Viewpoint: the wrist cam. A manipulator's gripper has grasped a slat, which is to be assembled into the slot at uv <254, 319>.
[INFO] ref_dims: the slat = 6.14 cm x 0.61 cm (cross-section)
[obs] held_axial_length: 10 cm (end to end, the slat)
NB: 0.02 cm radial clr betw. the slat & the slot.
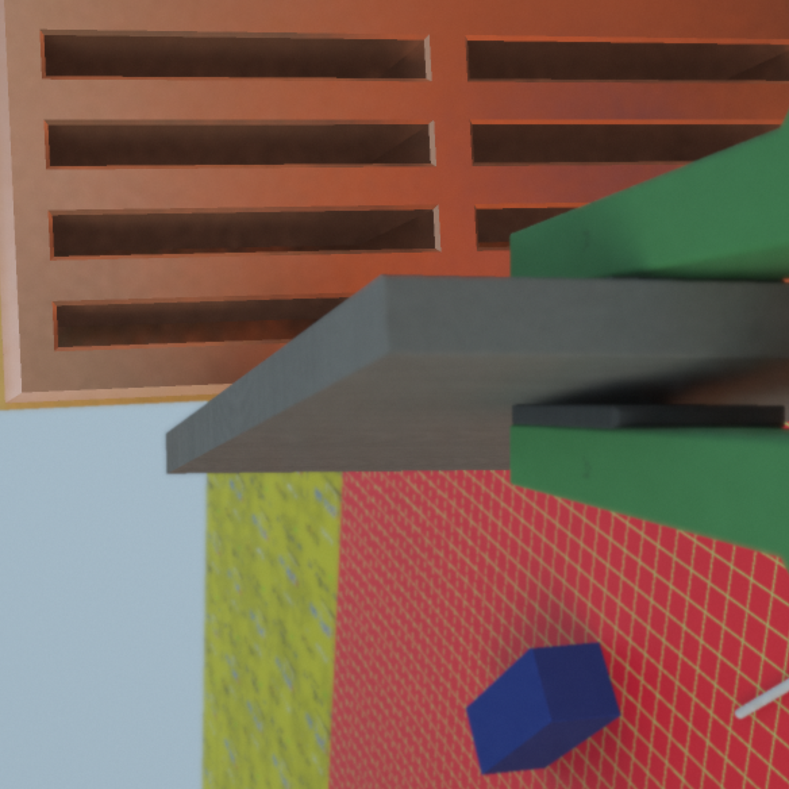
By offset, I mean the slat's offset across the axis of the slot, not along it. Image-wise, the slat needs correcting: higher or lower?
Higher
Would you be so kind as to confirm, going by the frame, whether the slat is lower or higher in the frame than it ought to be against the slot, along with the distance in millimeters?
Lower, 23 mm
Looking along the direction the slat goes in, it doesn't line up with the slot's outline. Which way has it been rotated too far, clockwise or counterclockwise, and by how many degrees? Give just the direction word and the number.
clockwise 2
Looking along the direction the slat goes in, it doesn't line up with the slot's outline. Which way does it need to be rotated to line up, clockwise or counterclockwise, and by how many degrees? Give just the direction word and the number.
counterclockwise 2
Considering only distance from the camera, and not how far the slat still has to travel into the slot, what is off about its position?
It is too far from the camera
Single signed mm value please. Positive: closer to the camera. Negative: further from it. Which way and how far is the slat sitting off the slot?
-12
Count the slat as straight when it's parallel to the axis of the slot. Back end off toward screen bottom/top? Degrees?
Toward screen top, 6°
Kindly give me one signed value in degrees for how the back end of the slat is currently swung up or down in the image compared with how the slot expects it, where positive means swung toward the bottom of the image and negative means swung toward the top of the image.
-6°
